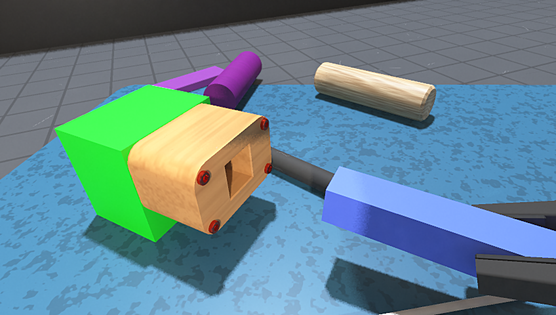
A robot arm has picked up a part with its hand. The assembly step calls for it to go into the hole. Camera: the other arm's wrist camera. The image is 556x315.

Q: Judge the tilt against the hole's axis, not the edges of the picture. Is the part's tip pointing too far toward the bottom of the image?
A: No
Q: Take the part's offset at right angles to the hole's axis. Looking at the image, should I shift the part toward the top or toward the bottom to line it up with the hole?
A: Shift it toward the bottom of the image.
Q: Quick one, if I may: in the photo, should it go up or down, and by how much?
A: Down, 2.6 mm
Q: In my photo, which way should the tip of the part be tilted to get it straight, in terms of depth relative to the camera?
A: Away from the camera
